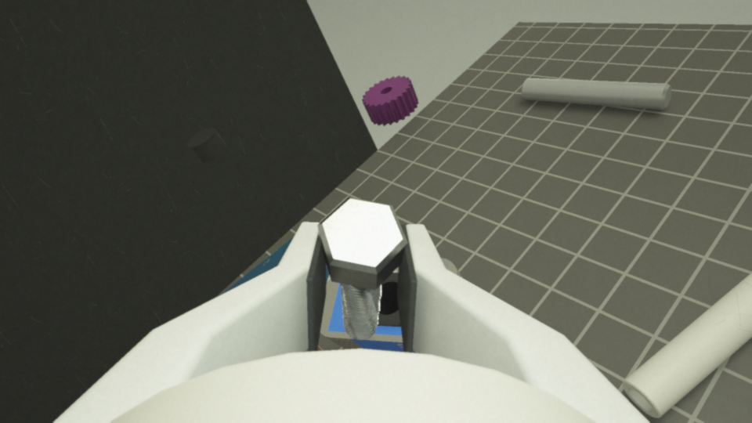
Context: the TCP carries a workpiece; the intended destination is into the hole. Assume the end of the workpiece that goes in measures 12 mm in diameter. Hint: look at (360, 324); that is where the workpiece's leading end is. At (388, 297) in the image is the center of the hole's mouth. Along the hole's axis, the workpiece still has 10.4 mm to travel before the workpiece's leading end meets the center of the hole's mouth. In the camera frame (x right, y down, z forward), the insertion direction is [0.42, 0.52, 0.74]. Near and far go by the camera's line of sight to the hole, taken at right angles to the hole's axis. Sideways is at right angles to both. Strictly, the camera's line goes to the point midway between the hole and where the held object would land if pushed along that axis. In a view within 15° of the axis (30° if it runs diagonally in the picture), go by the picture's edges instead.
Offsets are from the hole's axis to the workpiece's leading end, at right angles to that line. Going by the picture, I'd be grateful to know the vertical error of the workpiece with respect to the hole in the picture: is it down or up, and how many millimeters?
Down, 13.7 mm
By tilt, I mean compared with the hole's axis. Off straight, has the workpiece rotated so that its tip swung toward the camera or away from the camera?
Away from the camera
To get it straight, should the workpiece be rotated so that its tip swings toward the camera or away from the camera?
Toward the camera
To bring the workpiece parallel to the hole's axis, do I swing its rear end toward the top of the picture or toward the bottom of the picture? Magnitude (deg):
16.7° down
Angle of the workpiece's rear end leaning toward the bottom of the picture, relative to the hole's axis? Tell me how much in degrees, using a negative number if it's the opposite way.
-16.7
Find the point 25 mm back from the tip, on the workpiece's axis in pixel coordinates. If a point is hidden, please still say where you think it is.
(361, 297)
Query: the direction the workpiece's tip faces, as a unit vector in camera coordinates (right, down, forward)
[-0.03, 0.54, 0.84]
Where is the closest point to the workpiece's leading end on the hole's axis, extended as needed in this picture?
(377, 286)
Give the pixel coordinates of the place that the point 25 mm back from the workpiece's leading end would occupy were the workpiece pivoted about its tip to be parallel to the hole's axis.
(324, 296)
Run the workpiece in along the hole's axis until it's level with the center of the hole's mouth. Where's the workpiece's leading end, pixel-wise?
(373, 333)
